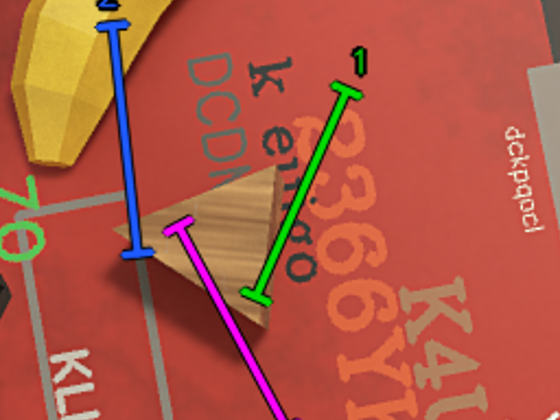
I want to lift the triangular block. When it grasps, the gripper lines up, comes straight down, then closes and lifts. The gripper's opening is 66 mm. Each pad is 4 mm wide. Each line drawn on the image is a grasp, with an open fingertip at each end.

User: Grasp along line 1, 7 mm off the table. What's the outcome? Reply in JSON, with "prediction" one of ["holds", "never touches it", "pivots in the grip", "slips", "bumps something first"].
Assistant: {"prediction": "bumps something first"}
